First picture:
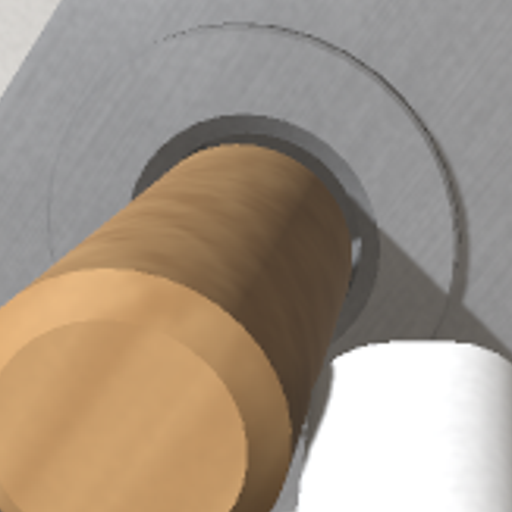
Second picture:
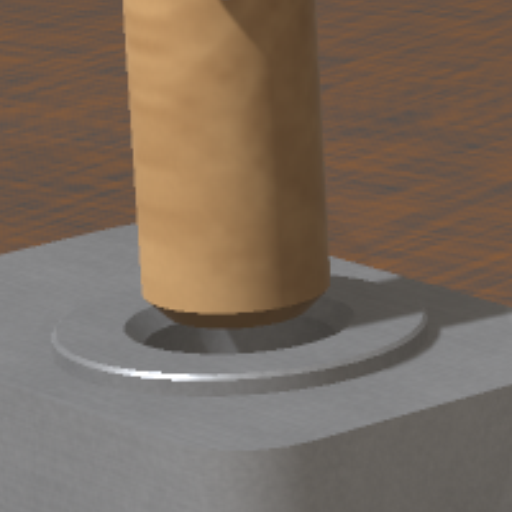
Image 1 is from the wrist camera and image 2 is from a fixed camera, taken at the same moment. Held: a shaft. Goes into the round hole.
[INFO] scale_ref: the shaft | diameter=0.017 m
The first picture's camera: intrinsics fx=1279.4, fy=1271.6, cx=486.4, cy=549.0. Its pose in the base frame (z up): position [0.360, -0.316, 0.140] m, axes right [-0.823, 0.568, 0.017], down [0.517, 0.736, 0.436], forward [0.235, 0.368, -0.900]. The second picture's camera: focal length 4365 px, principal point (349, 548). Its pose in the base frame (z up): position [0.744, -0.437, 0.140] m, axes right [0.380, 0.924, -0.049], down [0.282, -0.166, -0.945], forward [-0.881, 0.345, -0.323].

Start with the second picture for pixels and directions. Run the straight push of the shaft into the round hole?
Yes. It's lined up and straight, so slide it straight in.
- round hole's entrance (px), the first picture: (253, 245)
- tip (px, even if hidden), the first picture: (250, 247)
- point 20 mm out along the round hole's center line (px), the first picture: (211, 309)
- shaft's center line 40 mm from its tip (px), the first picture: (139, 412)
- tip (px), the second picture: (237, 308)
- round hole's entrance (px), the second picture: (239, 321)
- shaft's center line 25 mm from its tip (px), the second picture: (221, 35)
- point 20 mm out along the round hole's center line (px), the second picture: (226, 104)
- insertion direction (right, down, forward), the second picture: [0.05, 0.94, 0.32]
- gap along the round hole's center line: 1.2 mm
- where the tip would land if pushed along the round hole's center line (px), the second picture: (238, 321)
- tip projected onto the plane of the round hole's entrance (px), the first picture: (252, 244)
